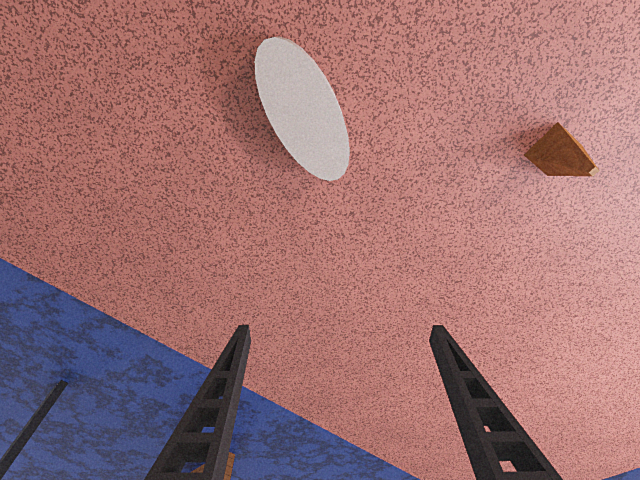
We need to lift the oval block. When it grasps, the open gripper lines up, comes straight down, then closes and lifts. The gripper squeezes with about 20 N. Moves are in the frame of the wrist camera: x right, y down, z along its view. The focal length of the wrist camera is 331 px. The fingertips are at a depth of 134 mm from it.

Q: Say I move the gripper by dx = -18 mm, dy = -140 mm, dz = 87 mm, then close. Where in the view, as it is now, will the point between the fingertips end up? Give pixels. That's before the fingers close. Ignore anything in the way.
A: (305, 85)

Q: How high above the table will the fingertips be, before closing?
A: 12 mm

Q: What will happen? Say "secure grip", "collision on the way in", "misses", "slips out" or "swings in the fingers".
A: secure grip

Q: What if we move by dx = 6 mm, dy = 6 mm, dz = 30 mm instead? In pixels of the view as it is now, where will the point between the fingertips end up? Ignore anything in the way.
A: (349, 327)

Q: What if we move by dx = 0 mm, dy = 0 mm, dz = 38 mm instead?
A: (336, 312)

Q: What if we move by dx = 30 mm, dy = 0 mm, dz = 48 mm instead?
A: (390, 308)

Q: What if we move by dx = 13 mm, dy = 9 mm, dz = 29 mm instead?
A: (362, 335)

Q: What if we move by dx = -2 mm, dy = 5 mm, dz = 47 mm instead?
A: (331, 317)

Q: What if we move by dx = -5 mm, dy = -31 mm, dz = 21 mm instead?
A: (327, 254)

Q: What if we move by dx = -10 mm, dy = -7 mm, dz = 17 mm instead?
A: (316, 306)

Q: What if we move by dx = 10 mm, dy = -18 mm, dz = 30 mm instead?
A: (356, 279)
